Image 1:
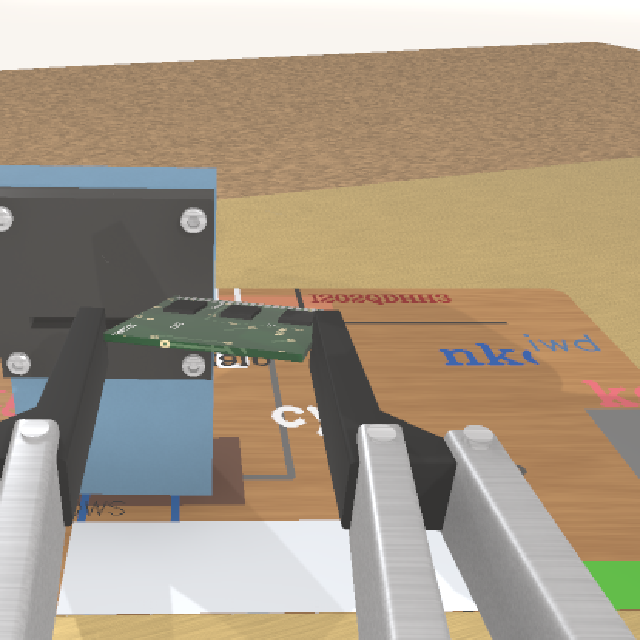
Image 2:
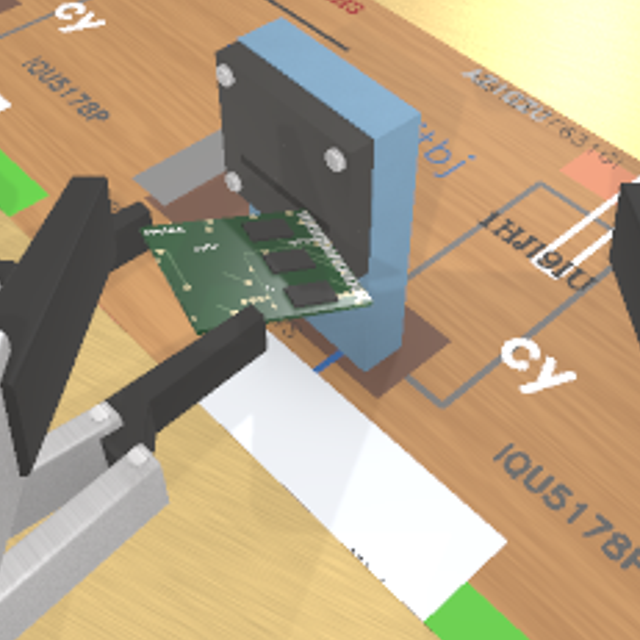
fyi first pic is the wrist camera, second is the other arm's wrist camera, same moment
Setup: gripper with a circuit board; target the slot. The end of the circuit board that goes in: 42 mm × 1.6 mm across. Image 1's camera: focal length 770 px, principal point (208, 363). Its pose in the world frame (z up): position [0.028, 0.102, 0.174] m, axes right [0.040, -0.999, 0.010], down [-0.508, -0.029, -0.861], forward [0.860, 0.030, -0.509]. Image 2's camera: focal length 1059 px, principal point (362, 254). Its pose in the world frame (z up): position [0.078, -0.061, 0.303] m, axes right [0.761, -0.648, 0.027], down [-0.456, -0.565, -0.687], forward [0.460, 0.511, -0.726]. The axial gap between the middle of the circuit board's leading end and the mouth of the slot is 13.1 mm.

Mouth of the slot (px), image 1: (106, 323)
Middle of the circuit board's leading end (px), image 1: (250, 305)
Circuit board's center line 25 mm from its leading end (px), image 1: (229, 323)
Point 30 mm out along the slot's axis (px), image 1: (92, 378)
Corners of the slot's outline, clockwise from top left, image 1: (28, 316), (183, 318), (183, 330), (30, 328)
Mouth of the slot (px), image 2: (284, 193)
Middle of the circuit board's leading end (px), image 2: (338, 255)
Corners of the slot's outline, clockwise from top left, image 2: (241, 153), (330, 226), (330, 235), (241, 162)
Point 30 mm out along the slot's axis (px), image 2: (208, 237)
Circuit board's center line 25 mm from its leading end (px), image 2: (259, 266)
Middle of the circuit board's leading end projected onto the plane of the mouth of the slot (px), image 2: (371, 234)
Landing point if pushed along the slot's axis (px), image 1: (248, 284)
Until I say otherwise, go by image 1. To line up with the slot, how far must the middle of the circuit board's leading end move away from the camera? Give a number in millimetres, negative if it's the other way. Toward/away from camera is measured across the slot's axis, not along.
16.4
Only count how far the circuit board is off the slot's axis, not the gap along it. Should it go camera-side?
No.
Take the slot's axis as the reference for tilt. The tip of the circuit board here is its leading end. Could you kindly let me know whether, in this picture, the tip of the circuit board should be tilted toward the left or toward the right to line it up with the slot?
The tip should be tilted toward the left.
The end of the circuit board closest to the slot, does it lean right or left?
It leans right.
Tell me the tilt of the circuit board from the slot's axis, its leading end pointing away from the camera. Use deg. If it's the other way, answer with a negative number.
15
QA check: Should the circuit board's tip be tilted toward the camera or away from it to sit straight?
The tip should be tilted 15° toward the camera.
